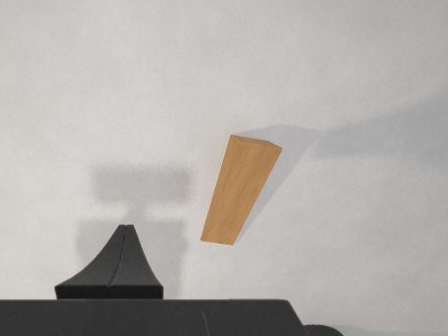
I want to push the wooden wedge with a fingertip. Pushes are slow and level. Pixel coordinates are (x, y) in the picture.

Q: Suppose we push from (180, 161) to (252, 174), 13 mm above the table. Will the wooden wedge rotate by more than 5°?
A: Yes.
